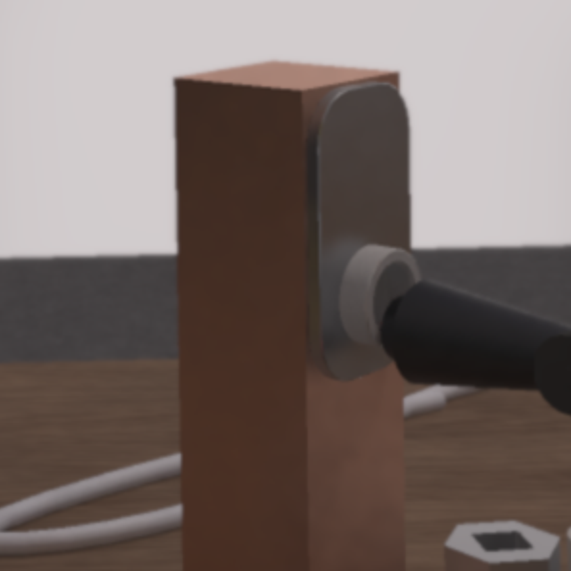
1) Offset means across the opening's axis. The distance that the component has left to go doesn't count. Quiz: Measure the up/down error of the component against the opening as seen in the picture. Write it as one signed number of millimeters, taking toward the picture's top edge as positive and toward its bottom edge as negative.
-6 mm

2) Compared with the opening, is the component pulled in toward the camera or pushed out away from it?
Pushed out
